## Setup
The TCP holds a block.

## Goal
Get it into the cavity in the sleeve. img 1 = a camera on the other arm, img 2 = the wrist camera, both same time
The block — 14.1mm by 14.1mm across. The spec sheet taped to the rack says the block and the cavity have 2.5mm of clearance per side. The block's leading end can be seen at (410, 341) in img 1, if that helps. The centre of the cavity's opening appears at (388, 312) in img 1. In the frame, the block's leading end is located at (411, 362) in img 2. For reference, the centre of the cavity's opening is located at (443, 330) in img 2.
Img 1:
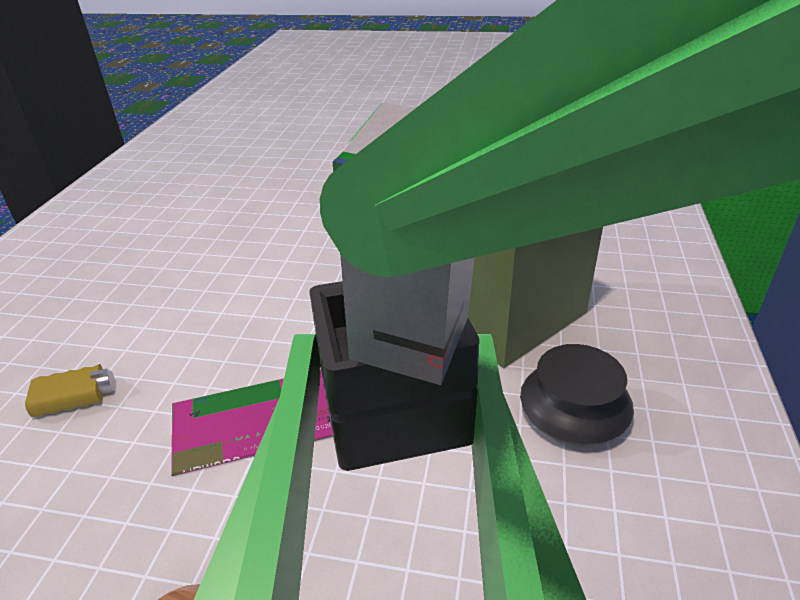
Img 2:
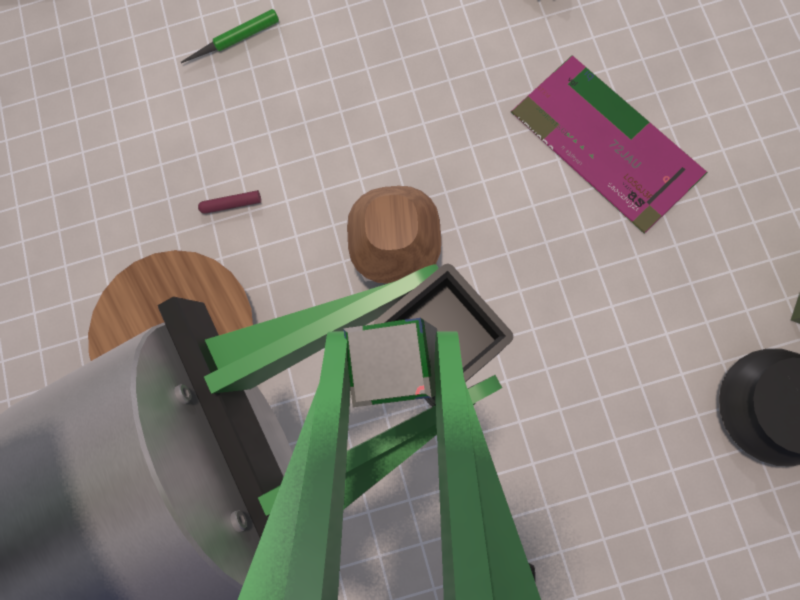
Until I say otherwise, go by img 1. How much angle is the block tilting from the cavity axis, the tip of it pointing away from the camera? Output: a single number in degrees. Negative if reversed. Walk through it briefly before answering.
Tip at (410, 341)
10 mm back along its center line: (411, 294)
If it were straight, that would be at (407, 286)
The difference has a component of 6.9 px nearer to the camera
At about 3.83 px/mm, that's 6.9 / 3.83 = 1.8 mm
Its tail end leans asin(1.8 / 10) = 10° that way, so its tip points further from the camera
So: 10
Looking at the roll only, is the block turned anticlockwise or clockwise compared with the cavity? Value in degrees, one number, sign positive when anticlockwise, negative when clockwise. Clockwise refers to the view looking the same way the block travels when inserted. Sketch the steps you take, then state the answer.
Across its tip, its midline runs from (372, 331) to (448, 352)
Matched to the cavity, that would run from (370, 348) to (448, 335)
So it's rolled about 33° clockwise
So: -33
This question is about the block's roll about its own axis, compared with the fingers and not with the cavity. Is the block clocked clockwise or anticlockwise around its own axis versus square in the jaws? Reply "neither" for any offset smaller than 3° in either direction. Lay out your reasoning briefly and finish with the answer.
Across its tip, its midline runs from (372, 331) to (448, 352)
Square in the fingers, that would run from (375, 328) to (446, 356)
So it's rolled about 8° anticlockwise
So: Anticlockwise
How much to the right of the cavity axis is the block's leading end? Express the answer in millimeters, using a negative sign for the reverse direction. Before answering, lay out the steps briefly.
Tip at (410, 341), cavity at (388, 312)
Gap along the axis ≈ 1.7 mm
Pushed straight in, it lands at (410, 350)
Its miss has a component of 19.8 px to the right
Scale that way ≈ 6.2 px/mm
Offset = 19.8 / 6.2 = 3.2 mm
So: 3.2
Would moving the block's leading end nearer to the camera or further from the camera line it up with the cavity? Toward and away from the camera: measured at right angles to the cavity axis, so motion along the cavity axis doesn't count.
Further
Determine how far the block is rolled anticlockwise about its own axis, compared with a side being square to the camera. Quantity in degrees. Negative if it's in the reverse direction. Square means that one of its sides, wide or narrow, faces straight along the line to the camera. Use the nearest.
-18
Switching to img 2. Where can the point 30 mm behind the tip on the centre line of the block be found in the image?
(390, 362)
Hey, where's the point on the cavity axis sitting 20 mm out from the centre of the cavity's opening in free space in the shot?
(449, 313)
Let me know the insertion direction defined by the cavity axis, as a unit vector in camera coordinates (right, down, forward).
[0.01, 0.23, 0.97]
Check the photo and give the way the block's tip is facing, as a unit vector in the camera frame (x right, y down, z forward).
[0.15, 0.10, 0.98]
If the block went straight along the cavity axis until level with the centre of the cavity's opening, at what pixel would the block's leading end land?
(411, 363)
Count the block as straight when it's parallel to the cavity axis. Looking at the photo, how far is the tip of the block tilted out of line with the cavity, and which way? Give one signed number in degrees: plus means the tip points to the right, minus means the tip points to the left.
8°
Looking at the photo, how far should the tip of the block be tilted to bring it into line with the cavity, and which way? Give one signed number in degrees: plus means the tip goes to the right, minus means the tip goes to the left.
-8°
